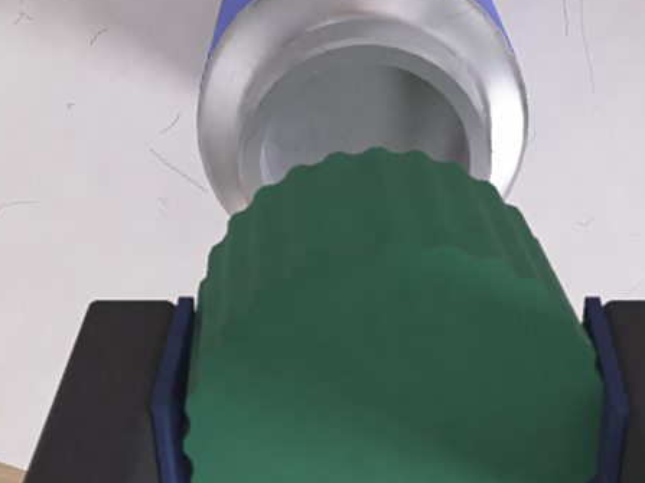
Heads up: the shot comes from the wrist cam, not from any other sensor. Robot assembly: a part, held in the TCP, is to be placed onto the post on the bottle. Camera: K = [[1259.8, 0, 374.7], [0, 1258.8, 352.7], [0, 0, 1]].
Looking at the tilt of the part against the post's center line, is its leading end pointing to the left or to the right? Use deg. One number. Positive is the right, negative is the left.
-3
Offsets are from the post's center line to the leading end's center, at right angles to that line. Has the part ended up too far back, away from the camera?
Yes
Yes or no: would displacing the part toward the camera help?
Yes
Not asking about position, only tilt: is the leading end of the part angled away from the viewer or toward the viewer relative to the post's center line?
Away
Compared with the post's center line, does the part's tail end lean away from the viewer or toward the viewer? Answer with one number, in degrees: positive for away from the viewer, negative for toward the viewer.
-3
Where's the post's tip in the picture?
(365,165)
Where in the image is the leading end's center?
(375,317)
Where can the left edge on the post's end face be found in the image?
(243,174)
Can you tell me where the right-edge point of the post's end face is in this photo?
(488,156)
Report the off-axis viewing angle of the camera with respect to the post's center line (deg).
22
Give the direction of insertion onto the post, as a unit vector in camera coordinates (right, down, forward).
[-0.03, -0.51, 0.86]
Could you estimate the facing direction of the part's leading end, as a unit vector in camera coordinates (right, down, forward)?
[-0.08, -0.46, 0.88]
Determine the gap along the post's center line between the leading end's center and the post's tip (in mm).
39.7
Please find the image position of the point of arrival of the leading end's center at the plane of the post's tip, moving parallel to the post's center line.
(366,193)
